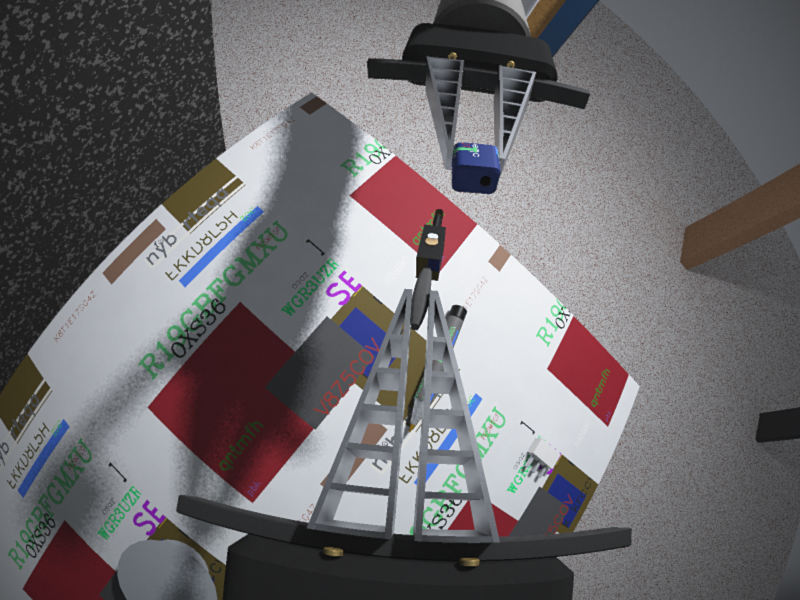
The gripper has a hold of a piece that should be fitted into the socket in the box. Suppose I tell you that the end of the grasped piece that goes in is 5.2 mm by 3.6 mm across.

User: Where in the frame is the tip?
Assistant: (439, 213)
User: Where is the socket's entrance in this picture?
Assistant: (485, 181)
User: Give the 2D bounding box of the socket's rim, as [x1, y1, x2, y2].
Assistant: [480, 176, 490, 186]
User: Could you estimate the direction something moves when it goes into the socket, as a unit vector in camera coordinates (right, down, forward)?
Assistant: [0.08, -0.89, 0.44]
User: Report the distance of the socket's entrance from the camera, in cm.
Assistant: 16.4 cm
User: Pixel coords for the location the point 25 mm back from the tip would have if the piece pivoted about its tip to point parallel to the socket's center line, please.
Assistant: (437, 261)
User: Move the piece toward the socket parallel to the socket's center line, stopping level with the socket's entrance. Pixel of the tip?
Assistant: (439, 198)
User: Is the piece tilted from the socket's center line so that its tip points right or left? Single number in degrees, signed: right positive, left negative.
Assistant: 5
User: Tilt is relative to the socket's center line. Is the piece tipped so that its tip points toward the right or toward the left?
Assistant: Its tip points toward the right.
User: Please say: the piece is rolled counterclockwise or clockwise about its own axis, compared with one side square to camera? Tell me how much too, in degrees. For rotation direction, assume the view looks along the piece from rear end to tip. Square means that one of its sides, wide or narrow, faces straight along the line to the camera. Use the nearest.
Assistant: Unclear from this view: probably between 3° clockwise and 25° counterclockwise. A closer look or another angle would help.
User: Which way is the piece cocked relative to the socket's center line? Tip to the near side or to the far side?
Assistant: far side
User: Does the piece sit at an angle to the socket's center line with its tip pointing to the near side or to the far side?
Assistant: far side
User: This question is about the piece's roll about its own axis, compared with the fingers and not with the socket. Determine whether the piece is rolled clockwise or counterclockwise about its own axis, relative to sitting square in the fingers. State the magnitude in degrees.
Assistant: Unclear from this view: somewhere between 9° clockwise and 19° counterclockwise. A closer look or another angle would help.
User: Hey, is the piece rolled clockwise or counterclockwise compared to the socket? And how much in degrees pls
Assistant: Unclear from this view: somewhere between 20° clockwise and 8° counterclockwise. A closer look or another angle would help.
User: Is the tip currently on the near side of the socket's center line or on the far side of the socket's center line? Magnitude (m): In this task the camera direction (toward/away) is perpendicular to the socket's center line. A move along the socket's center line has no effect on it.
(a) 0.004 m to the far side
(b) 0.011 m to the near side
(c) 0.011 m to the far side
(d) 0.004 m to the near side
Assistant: c
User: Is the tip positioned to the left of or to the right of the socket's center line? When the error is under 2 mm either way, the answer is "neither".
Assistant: left
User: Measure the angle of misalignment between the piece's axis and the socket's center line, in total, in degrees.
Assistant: 16
